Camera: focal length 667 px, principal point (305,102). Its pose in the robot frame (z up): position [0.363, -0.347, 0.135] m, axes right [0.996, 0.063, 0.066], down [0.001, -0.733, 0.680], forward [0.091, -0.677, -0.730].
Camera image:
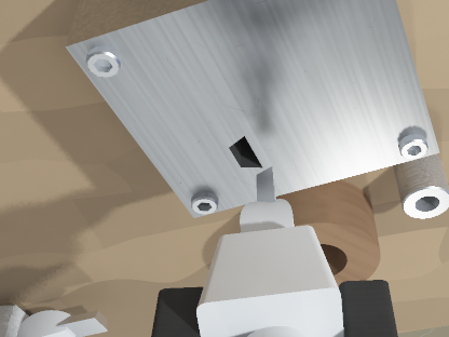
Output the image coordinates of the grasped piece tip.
(266,185)

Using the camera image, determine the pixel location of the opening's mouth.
(244,154)

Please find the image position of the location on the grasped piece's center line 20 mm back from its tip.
(269,236)

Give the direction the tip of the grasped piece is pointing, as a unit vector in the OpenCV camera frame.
[-0.08, -0.39, 0.92]

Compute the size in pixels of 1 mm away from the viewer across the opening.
2.9

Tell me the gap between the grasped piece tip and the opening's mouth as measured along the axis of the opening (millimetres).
9.0

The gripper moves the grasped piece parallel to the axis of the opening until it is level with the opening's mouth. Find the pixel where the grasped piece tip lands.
(265,156)

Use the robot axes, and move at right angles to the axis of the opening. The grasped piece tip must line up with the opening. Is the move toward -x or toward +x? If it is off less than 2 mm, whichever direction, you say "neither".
-x

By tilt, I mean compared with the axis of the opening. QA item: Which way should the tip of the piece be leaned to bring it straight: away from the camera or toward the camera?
The tip should be leaned 20° toward the camera.

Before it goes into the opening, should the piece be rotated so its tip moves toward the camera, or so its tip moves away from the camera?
It should be rotated so its tip moves toward the camera.

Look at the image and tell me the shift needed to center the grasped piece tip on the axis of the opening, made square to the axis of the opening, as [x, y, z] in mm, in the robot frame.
[-4.9, 0.5, 0.0]

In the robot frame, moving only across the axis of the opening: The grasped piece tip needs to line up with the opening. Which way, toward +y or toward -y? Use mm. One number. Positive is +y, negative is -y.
0.5

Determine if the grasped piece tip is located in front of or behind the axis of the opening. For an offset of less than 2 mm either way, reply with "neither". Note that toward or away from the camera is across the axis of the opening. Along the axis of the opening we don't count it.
neither

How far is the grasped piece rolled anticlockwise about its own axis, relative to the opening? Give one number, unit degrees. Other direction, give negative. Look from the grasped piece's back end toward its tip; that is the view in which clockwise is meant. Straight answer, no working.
-15

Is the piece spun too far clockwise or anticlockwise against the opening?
clockwise

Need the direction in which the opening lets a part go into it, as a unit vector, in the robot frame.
[0.00, 0.00, -1.00]
